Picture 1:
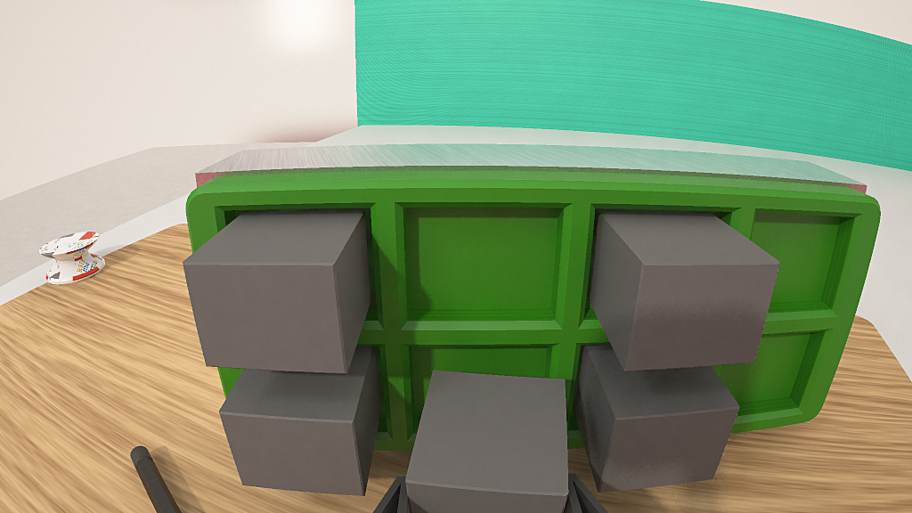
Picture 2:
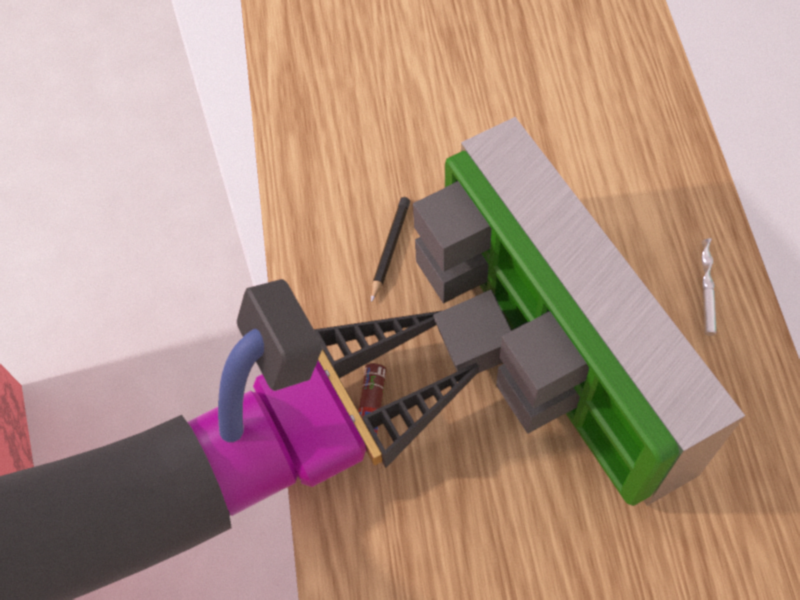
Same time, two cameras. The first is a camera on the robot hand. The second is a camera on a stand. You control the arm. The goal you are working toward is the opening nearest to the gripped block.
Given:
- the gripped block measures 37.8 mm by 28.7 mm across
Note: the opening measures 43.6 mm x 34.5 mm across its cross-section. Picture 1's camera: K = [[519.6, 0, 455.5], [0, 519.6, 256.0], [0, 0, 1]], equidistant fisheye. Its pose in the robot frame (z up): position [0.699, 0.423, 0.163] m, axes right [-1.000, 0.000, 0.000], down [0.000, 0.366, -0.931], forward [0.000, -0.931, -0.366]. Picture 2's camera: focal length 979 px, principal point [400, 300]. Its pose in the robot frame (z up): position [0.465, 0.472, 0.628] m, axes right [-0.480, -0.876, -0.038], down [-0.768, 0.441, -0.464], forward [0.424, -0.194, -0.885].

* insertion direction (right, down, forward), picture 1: [0.00, -0.37, 0.93]
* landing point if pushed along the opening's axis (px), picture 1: [495, 394]
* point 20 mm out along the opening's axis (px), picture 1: [482, 438]

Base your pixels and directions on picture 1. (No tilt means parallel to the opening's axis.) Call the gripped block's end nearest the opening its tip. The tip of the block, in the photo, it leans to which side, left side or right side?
right

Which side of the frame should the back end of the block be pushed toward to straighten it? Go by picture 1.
Right
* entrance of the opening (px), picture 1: [480, 396]
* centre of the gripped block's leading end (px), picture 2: [505, 323]
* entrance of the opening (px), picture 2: [510, 312]
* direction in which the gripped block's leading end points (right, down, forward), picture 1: [0.13, -0.49, 0.86]
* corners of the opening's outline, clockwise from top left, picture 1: [408, 350], [553, 349], [543, 435], [413, 436]

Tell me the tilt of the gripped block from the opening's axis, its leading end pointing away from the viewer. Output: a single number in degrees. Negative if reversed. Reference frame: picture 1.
-7

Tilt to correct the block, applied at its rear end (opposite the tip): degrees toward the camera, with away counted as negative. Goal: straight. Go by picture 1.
7°
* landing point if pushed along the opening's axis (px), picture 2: [514, 318]
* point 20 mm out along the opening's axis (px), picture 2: [483, 326]
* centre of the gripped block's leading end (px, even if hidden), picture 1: [496, 408]

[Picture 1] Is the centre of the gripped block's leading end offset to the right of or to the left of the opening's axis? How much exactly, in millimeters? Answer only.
right, 4.8 mm

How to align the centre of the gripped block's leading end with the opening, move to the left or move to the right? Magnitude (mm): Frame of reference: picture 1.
left, 4.8 mm
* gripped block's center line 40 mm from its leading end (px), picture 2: [447, 347]
